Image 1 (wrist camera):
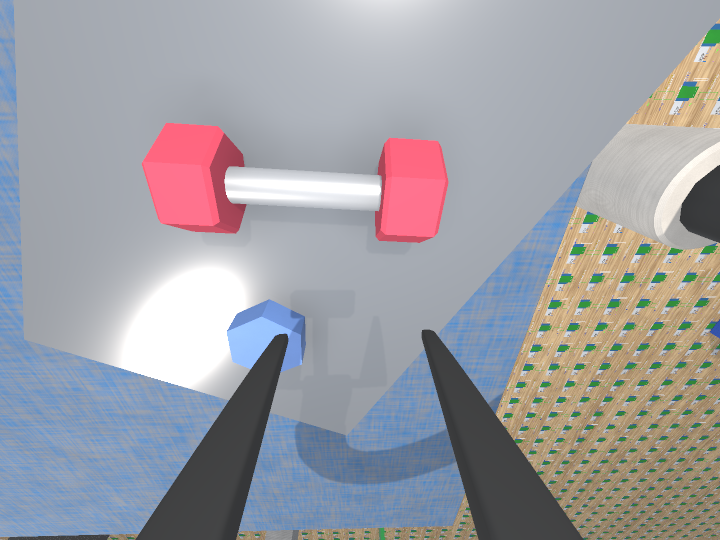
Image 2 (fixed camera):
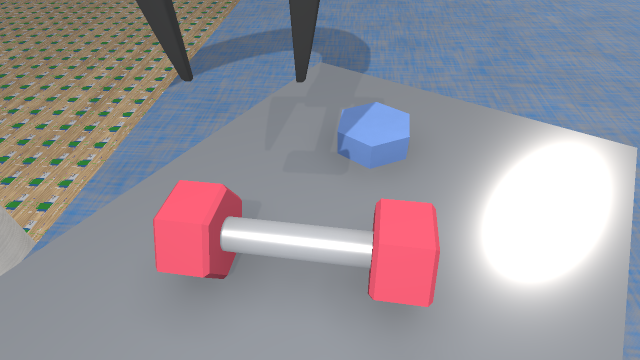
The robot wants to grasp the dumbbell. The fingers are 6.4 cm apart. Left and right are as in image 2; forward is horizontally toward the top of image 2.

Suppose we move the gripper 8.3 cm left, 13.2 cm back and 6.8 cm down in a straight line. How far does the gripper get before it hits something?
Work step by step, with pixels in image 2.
Path of the gripper's tip: [243, 80] to [47, 356]
Height above the table: 12.4 cm to 5.6 cm
Nothing is in the way.
Answer: All the way
